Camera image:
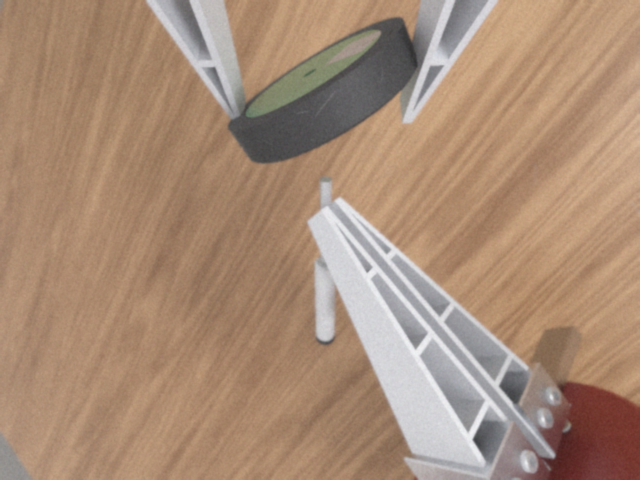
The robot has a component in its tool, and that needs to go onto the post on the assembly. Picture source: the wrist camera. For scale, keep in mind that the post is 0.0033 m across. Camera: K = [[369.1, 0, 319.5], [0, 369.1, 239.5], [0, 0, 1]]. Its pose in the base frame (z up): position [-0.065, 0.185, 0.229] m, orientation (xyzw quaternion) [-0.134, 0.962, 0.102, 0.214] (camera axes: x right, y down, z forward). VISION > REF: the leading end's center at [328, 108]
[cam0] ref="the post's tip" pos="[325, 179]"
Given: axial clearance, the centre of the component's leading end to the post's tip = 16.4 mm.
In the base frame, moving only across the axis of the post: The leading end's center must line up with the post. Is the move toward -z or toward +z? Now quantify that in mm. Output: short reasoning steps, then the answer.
Move to the right ≈ -0.6 mm, along [-0.88, -0.21, -0.42]
Move further from the camera ≈ -7.6 mm, along [0.47, -0.40, -0.79]
z: -0.6 × -0.42 + -7.6 × -0.79 = 6.3 mm
So: +z, 6.3 mm

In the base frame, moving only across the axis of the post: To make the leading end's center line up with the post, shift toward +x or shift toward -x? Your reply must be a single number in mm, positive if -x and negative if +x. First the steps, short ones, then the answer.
Move to the right ≈ -0.6 mm, along [-0.88, -0.21, -0.42]
Move further from the camera ≈ -7.6 mm, along [0.47, -0.40, -0.79]
x: -0.6 × -0.88 + -7.6 × 0.47 = -3.0 mm
So: 3.0

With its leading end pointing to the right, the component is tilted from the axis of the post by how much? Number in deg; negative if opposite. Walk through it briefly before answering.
Leading end at [328, 108]
10 mm back along its center line: [308, 71]
If it were straight, that would be at [328, 66]
The difference has a component of 19.7 px to the left
At about 4.13 px/mm, that's 19.7 / 4.13 = 4.8 mm
Its rear end leans asin(4.8 / 10) = 29° that way, so its leading end points to the right
So: 29

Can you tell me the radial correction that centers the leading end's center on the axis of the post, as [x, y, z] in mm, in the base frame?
[-3.1, 3.2, 6.2]

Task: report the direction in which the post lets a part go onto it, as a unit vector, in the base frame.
[0.00, 0.89, -0.45]

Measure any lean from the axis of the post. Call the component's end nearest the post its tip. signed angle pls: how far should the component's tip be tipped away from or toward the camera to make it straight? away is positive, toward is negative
+3°

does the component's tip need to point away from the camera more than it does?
yes

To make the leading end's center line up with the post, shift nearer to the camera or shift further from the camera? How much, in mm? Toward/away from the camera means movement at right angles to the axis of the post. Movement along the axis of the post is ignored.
nearer, 7.6 mm

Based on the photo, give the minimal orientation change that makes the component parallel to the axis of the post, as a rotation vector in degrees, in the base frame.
[11, -12, -23]

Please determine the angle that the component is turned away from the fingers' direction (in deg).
42 deg

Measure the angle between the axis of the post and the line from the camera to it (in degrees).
60 deg

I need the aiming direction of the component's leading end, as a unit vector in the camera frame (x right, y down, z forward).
[0.48, 0.71, 0.51]

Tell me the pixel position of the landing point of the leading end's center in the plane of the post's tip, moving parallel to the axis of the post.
[327, 166]
